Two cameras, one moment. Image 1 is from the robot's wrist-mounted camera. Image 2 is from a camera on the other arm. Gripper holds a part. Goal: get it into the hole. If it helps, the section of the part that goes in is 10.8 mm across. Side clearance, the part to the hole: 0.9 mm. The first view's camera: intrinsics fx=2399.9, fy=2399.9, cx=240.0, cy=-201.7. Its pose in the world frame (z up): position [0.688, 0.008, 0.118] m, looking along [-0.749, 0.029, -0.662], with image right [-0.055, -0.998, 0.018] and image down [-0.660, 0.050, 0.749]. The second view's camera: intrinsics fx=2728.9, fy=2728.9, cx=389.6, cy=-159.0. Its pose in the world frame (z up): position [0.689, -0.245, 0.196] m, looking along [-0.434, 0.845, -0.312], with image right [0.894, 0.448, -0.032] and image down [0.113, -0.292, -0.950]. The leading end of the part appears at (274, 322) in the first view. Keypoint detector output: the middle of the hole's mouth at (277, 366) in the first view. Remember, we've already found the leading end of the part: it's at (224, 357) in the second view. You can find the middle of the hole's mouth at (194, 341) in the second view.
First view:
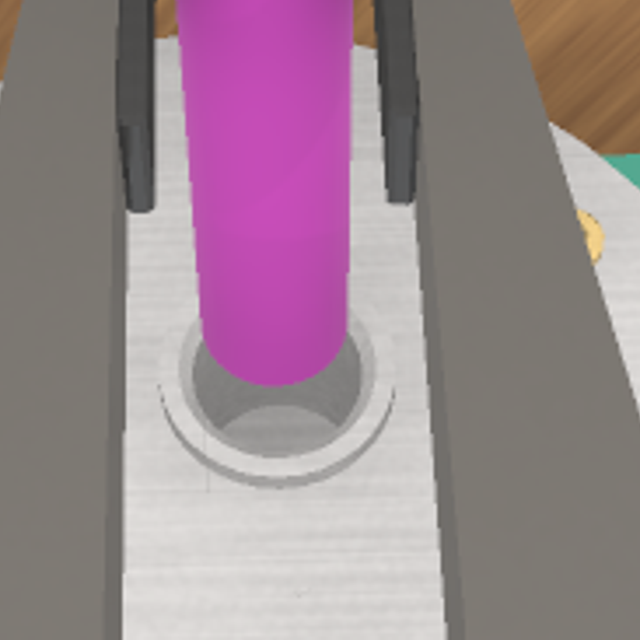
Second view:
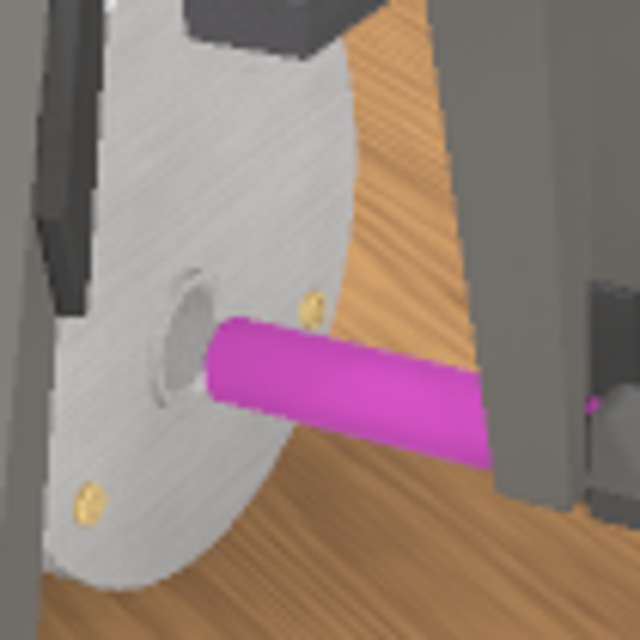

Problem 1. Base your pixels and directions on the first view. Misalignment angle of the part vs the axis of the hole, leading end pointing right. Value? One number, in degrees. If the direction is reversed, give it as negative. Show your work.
Leading end at (274, 322)
30 mm back along its center line: (267, 88)
If it were straight, that would be at (267, 88)
The difference has a component of 0.0 px right
At about 15.7 px/mm, that's 0.0 / 15.7 = 0.0 mm
Its back end leans asin(0.0 / 30) = 0° that way
=> 0

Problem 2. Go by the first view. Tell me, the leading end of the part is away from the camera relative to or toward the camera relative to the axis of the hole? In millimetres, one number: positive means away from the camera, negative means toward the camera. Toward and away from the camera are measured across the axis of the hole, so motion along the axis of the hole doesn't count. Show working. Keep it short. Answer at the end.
The first view: leading end at (274, 322), hole at (277, 366)
The second view: leading end at (224, 357), hole at (194, 341)
Let g be the gap along the axis, d the offset away from the first view's camera, and s the offset to the right in the first view
s ≈ -0.1 mm
In the first view it looks 3.1 mm out along the axis: 0.47 g + 0.88 d = 3.1
In the second view it looks 4.0 mm out along the axis: 0.87 g + 0.27 d - 0.41 s = 4.0
Solving: g = 4.1 mm, d = 1.3 mm
=> +1.3
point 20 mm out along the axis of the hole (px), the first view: (272, 223)
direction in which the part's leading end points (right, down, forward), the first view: [0.03, 0.66, 0.75]
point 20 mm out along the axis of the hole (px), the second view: (335, 375)
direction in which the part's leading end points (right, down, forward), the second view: [-0.88, -0.12, 0.46]
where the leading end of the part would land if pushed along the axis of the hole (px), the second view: (196, 350)
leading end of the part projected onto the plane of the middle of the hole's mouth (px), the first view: (275, 350)
